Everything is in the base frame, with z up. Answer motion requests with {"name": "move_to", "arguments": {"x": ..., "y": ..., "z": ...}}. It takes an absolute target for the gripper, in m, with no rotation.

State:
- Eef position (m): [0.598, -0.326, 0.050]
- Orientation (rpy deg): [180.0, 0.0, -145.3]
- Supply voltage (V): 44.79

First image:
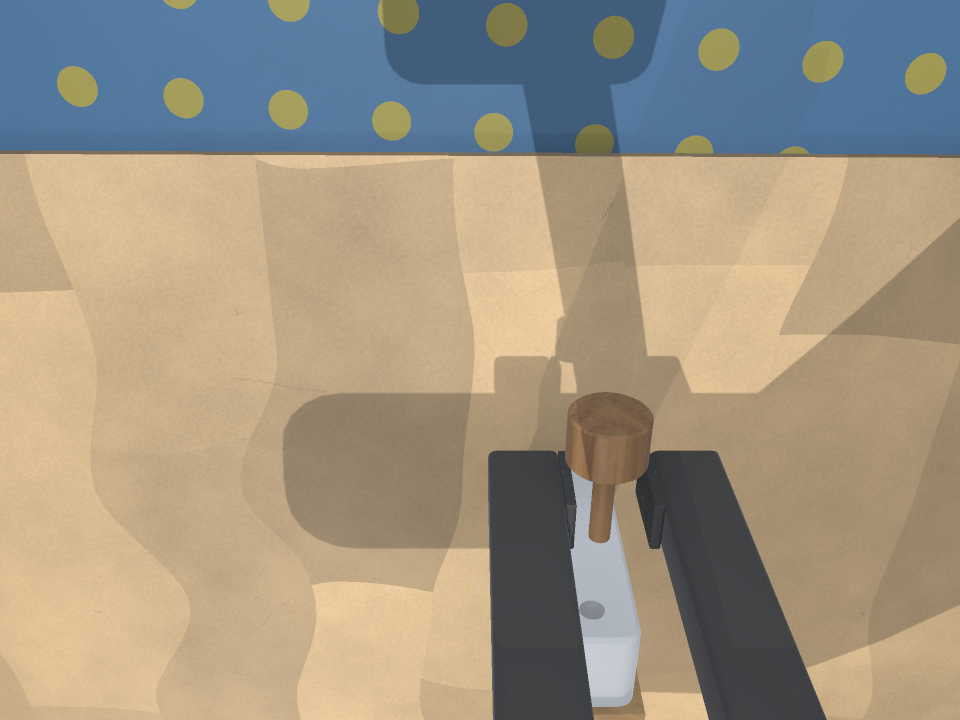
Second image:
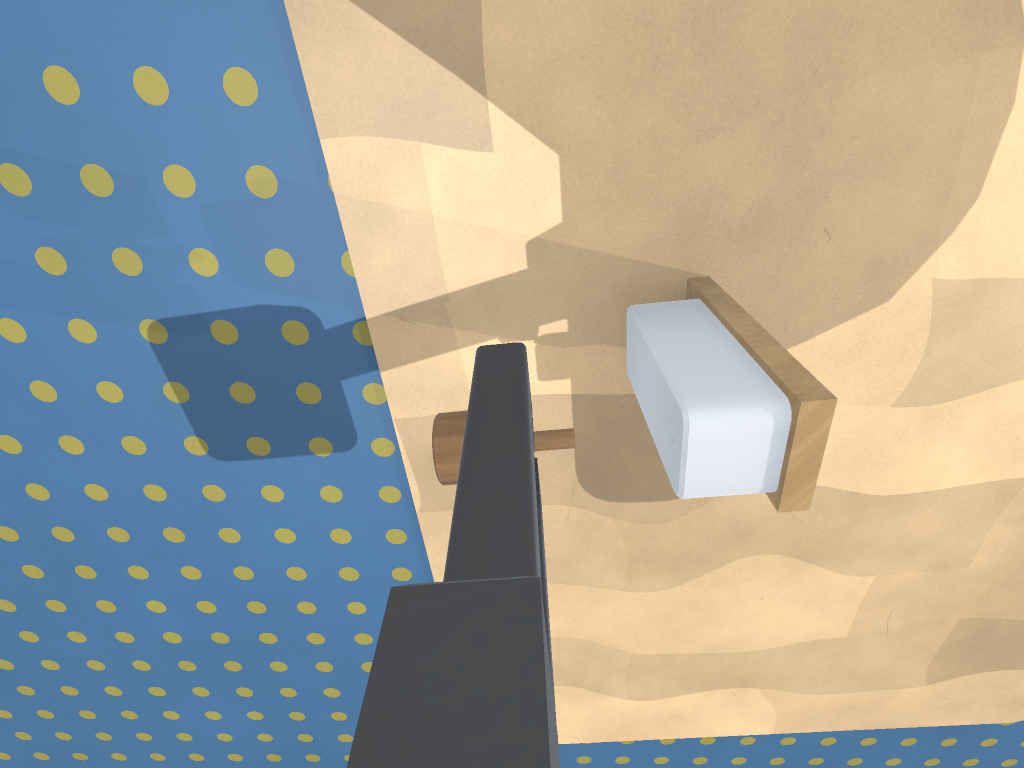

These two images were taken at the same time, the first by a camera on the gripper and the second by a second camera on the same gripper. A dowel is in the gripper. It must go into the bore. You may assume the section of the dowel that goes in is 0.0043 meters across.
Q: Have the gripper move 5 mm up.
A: {"name": "move_to", "arguments": {"x": 0.598, "y": -0.326, "z": 0.055}}
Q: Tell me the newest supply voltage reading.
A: 44.79 V
